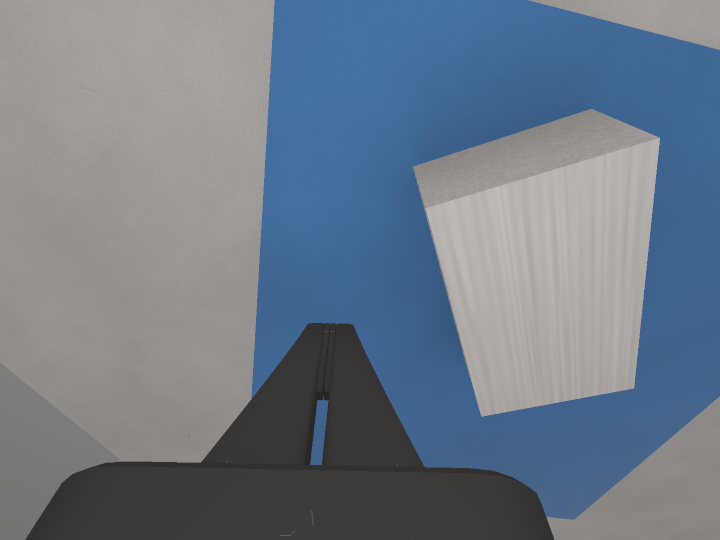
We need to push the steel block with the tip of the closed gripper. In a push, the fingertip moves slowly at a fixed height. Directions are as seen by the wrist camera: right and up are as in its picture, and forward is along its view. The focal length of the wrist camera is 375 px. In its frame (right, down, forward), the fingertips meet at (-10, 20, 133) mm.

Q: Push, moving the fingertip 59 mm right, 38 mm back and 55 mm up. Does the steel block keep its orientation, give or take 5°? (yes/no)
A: no

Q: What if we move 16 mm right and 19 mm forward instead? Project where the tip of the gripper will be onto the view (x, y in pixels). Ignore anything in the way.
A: (374, 320)

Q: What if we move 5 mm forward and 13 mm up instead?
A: (331, 291)
